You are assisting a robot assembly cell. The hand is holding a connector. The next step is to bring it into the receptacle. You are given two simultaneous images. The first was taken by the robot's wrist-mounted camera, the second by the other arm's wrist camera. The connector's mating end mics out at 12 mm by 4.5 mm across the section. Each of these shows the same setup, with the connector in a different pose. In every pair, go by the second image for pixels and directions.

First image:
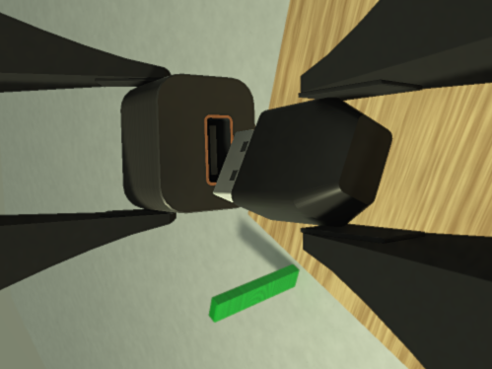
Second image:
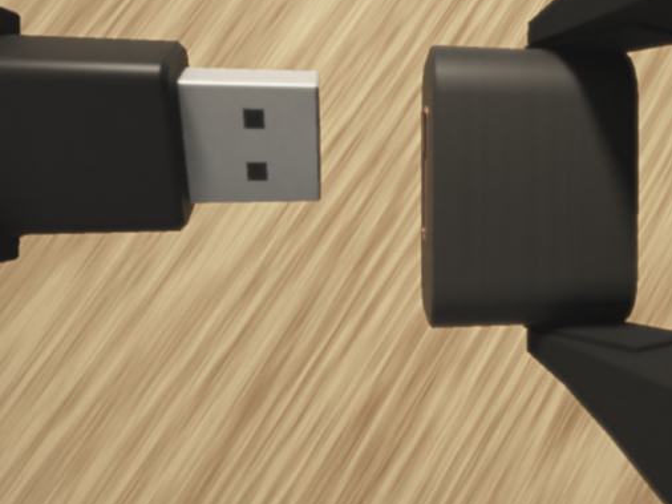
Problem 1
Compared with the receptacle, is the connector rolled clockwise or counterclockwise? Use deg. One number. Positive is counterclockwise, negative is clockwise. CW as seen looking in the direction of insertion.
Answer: -25
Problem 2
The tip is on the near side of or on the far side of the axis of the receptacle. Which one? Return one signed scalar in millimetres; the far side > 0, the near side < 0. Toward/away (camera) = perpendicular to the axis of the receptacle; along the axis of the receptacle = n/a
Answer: -2.8
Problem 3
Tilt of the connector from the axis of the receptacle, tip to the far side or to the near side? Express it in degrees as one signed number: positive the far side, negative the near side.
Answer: +3
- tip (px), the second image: [320, 137]
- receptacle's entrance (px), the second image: [425, 173]

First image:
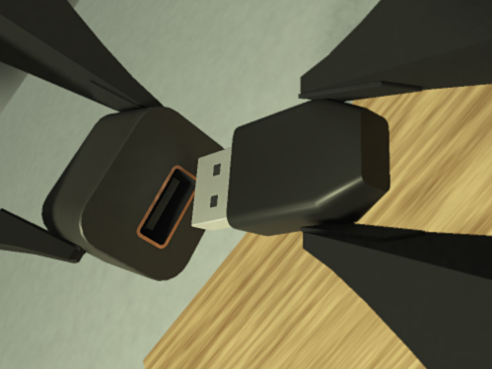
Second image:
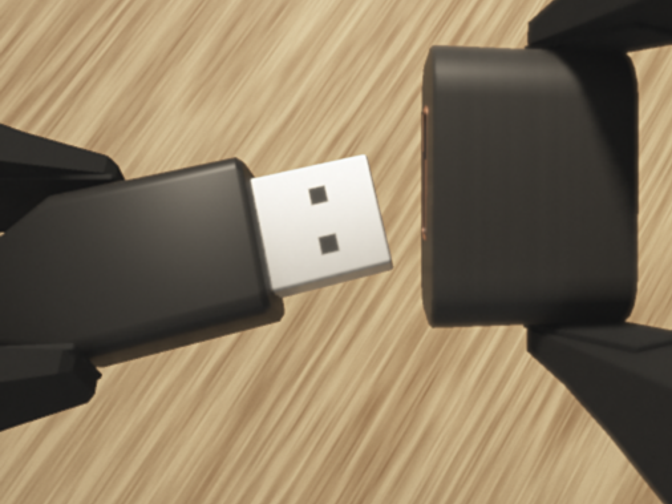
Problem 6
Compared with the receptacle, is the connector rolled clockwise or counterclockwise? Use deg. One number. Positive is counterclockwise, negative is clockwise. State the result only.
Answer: +18
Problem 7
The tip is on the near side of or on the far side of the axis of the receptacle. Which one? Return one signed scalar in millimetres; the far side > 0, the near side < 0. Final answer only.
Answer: +2.4
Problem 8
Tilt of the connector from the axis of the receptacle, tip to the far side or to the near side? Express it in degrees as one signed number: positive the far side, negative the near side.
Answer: +1
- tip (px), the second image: [380, 212]
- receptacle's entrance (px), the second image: [425, 173]

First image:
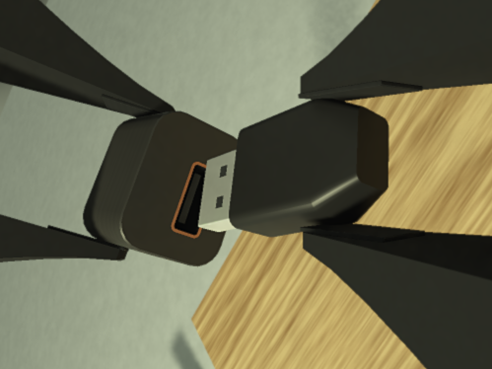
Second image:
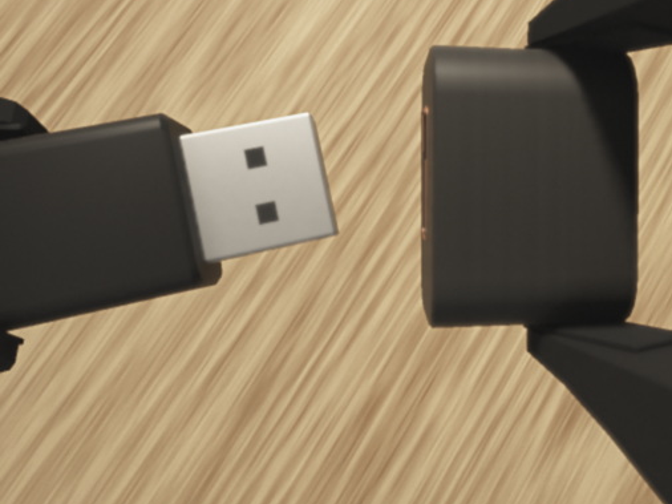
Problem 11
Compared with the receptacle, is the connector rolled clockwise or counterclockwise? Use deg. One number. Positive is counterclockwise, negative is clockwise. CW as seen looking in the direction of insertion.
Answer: +5
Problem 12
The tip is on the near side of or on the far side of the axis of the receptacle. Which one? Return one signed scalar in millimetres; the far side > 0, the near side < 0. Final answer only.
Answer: -2.5
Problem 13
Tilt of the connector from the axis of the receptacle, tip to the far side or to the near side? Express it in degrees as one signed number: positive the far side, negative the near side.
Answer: +1
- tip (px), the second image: [325, 175]
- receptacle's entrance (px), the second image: [425, 173]
